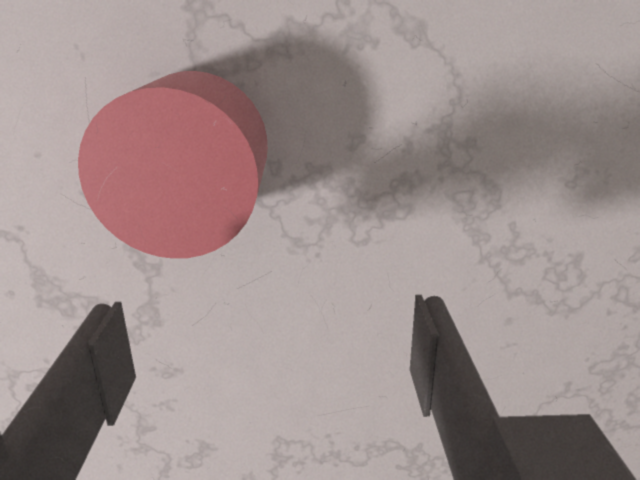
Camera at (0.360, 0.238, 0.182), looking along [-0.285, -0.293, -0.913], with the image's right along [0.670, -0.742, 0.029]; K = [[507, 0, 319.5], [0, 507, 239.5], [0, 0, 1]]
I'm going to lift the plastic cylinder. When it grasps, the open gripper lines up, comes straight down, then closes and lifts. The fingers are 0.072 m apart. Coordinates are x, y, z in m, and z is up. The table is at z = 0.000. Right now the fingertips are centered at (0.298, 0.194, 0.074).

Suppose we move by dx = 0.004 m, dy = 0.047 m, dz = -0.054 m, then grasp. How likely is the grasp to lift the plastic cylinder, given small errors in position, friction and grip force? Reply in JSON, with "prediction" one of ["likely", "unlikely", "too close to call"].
{"prediction": "likely"}

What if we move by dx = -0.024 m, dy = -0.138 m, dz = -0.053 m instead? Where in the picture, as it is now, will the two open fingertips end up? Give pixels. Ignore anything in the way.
(401, 474) and (562, 469)

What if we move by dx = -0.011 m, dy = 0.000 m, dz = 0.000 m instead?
(105, 367) and (381, 360)

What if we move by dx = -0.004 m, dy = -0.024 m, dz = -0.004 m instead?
(202, 386) and (459, 379)

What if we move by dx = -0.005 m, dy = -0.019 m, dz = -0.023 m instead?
(196, 341) and (428, 335)
